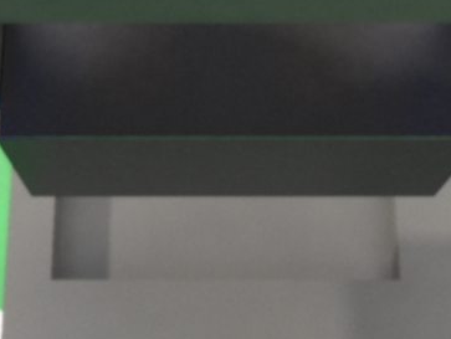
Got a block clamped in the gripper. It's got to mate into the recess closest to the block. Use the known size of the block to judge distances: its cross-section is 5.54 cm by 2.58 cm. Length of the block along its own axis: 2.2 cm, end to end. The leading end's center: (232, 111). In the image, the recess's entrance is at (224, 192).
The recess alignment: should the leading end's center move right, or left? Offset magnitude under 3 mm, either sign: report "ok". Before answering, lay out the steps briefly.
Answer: Leading end at (232, 111), recess at (224, 192)
Gap along the axis ≈ 37.7 mm
Pushed straight in, it lands at (225, 193)
Its miss has a component of 0.9 px right
Scale that way ≈ 5.4 px/mm
Offset = 0.9 / 5.4 = 0.2 mm
Answer: ok
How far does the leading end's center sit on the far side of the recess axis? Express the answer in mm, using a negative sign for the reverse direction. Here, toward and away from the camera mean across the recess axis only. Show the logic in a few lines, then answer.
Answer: Leading end at (232, 111), recess at (224, 192)
Gap along the axis ≈ 37.7 mm
Pushed straight in, it lands at (225, 193)
Its miss has a component of 1.8 px towards the camera
Scale that way ≈ 5.13 px/mm
Offset = 1.8 / 5.13 = 0.4 mm
Answer: -0.4
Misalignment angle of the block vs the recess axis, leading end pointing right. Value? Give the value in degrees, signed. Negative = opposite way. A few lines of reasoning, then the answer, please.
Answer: Leading end at (232, 111)
20 mm back along its center line: (237, 43)
If it were straight, that would be at (237, 43)
The difference has a component of 0.2 px right
At about 8.39 px/mm, that's 0.2 / 8.39 = 0.0 mm
Its back end leans asin(0.0 / 20) = 0° that way
Answer: 0
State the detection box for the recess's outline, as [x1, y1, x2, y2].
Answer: [50, 108, 400, 280]
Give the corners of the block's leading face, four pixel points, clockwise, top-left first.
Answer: (41, 29), (420, 29), (433, 197), (32, 197)
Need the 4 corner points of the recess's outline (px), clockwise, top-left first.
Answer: (59, 108), (389, 108), (400, 280), (50, 280)
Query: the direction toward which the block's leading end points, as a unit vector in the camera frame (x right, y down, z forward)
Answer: [0.00, 0.27, 0.96]
